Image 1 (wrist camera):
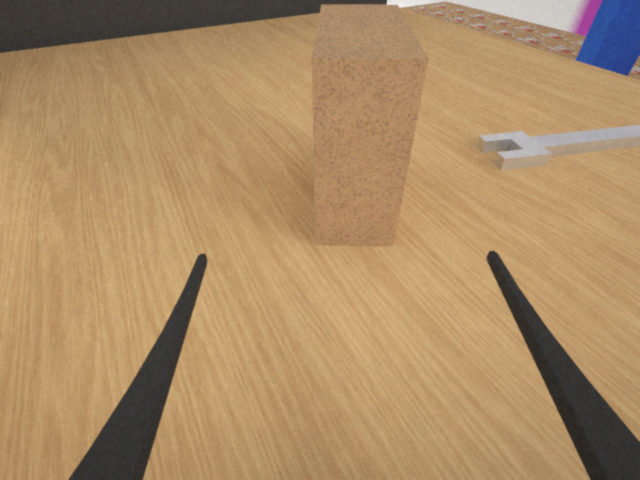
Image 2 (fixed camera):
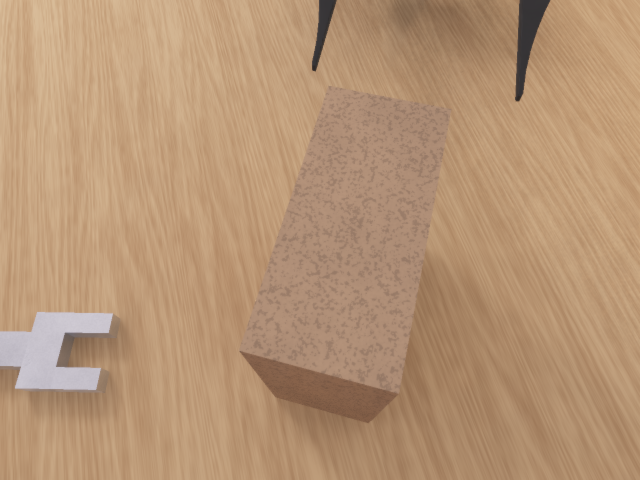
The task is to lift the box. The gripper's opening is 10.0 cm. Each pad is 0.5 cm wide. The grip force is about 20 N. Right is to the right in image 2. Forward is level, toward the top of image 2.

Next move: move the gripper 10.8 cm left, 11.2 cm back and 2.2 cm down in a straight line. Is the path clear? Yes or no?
No
